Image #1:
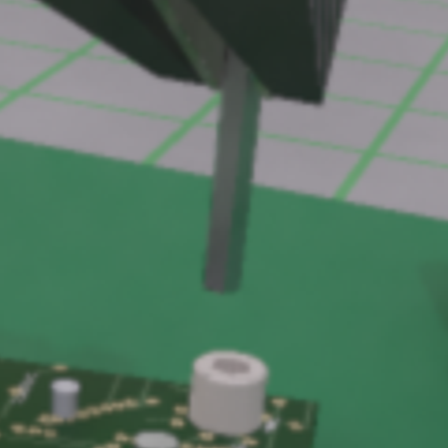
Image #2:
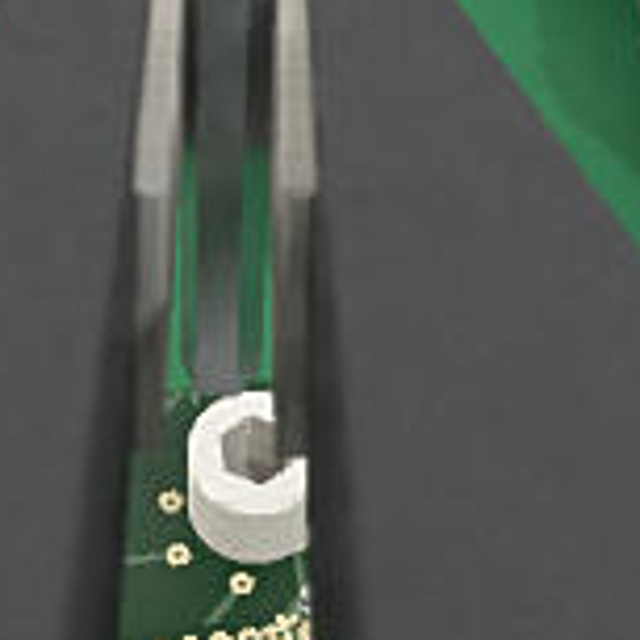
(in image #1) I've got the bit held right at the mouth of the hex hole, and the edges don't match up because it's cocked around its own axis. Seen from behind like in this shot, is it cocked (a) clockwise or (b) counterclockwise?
b
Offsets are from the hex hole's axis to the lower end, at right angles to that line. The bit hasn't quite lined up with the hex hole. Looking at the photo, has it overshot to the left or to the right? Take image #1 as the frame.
It has overshot to the left.
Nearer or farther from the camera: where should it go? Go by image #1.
nearer
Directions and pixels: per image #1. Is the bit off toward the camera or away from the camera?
away from the camera
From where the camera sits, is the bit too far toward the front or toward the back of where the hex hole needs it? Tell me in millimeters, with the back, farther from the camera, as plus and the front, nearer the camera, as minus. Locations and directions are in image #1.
+1.0 mm
